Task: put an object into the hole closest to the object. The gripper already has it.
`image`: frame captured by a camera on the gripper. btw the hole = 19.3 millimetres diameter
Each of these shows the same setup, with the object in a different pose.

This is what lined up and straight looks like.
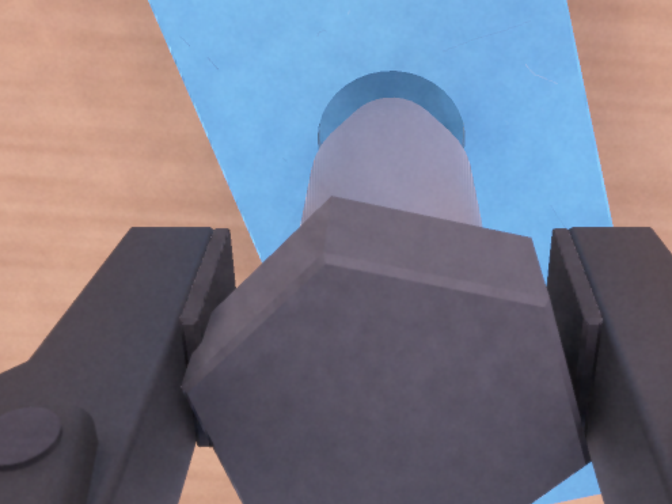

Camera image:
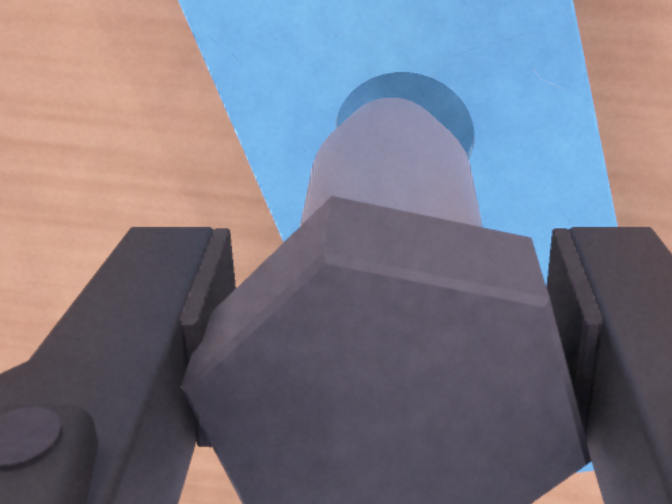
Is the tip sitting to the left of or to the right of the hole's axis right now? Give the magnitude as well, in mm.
1.5 mm left

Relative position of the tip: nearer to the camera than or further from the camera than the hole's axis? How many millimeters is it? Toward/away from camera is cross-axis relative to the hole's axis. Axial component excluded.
2.1 mm nearer

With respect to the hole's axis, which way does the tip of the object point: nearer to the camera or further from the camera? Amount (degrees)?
5° further
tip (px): (391, 145)
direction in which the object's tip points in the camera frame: [0.00, -0.45, 0.89]

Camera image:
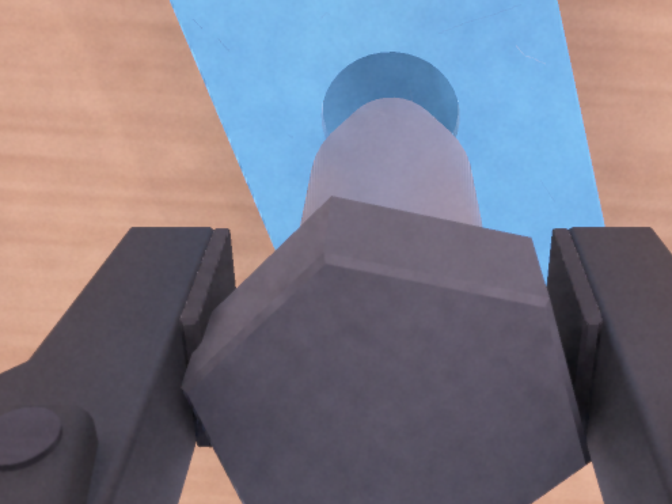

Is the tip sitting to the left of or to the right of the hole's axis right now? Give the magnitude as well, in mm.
0.1 mm right

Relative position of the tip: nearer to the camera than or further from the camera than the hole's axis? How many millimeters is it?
0.0 mm

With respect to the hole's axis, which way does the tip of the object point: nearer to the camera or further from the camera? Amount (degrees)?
0°
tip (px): (391, 145)
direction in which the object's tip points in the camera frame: [0.00, -0.45, 0.89]

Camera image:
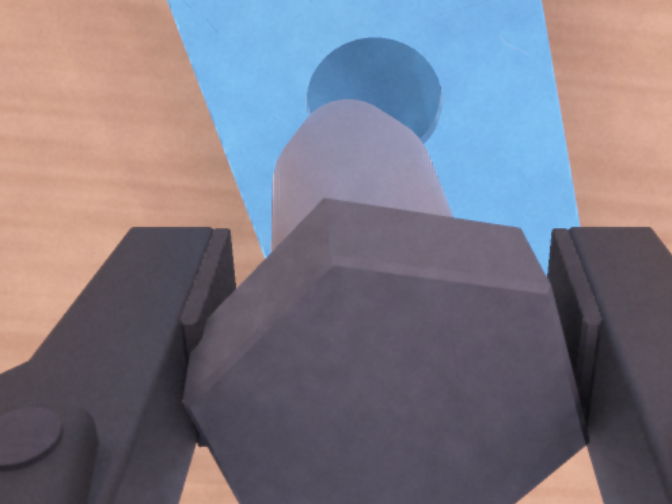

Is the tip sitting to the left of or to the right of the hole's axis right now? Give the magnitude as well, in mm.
3.9 mm left

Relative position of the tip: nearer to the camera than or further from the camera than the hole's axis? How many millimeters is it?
1.2 mm further

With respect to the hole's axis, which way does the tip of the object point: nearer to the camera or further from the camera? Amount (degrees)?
0°
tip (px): (347, 146)
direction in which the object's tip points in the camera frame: [-0.12, -0.44, 0.89]

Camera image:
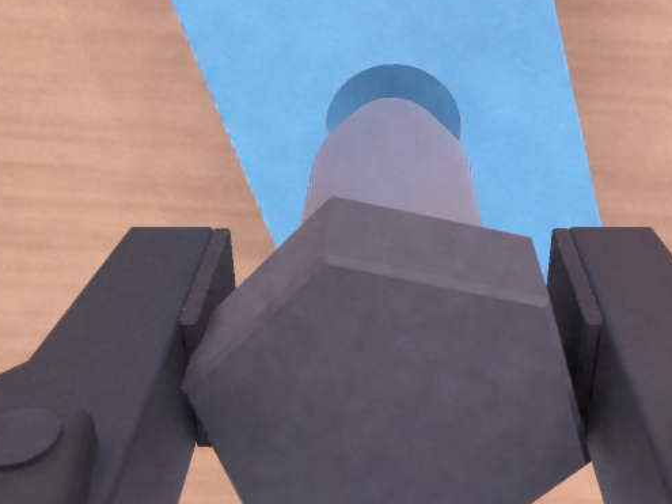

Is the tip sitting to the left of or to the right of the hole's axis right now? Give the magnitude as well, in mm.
0.3 mm left

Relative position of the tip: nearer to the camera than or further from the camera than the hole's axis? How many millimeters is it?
2.3 mm nearer

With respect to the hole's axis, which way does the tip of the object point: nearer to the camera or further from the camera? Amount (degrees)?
0°
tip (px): (391, 145)
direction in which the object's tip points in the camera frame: [0.00, -0.45, 0.89]

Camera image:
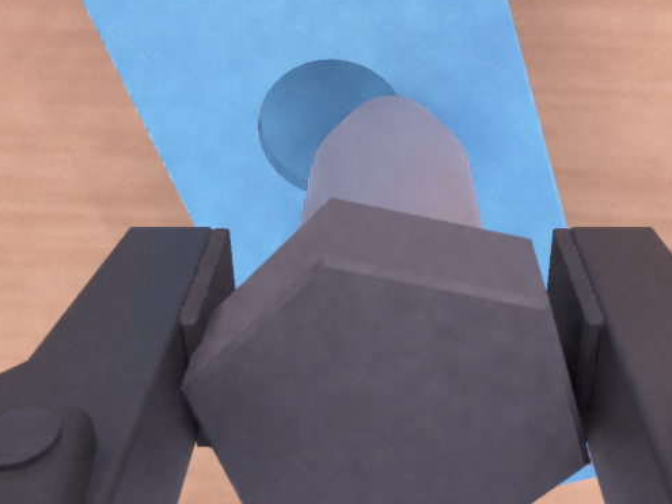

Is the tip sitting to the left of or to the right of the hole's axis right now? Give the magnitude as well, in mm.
7.6 mm right

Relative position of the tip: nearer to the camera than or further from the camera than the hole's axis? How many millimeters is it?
0.9 mm further

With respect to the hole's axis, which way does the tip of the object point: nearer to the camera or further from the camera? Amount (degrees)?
0°
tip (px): (391, 143)
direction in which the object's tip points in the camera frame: [0.00, -0.46, 0.89]
